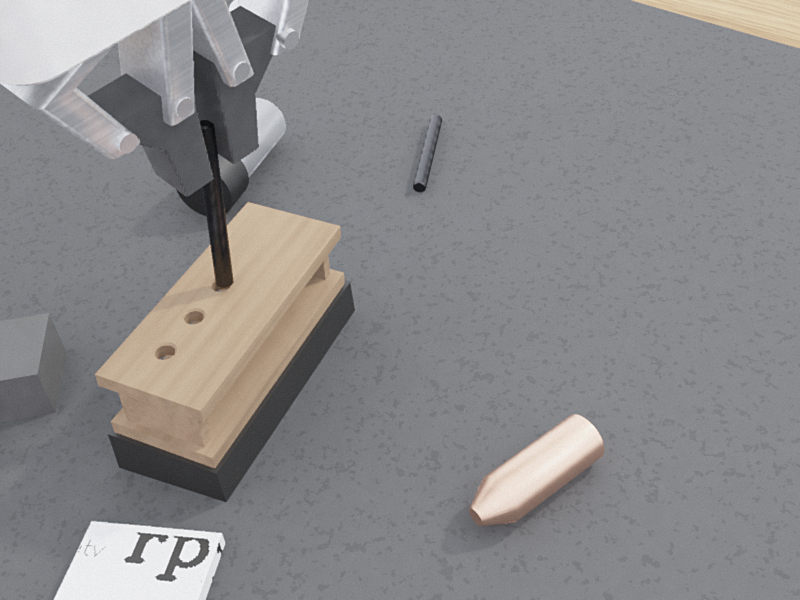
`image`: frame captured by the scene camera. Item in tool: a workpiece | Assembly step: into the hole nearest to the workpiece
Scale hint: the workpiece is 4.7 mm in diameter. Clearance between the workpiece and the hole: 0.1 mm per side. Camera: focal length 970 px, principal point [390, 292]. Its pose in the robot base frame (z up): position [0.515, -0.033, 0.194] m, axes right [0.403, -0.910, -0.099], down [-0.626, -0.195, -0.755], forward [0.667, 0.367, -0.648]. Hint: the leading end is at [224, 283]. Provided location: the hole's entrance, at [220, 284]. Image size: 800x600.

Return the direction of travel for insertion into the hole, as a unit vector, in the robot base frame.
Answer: [0.00, 0.08, -1.00]
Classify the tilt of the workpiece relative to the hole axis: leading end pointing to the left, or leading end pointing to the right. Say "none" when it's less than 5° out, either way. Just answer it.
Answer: none
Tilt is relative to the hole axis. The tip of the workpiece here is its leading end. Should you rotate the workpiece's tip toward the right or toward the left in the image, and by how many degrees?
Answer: Toward the right, 3°
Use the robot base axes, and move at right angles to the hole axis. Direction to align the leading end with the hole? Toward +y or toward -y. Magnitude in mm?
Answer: +y, 1.9 mm
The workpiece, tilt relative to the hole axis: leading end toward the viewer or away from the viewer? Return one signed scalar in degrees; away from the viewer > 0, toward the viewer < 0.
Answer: -8
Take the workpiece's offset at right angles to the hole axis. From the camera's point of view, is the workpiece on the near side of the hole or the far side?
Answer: The near side.
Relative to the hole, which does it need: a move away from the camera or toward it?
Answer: away
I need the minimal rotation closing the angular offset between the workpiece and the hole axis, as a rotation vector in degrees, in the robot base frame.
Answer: [3, -8, -1]
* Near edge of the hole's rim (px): [221, 290]
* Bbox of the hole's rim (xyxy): [211, 277, 230, 290]
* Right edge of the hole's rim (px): [230, 282]
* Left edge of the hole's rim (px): [211, 285]
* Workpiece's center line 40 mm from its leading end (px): [206, 143]
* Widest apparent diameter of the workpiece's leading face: 15 px
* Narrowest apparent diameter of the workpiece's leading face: 8 px
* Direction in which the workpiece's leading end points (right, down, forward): [0.01, 0.83, 0.56]
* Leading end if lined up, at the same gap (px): [219, 280]
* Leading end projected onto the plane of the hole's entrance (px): [225, 287]
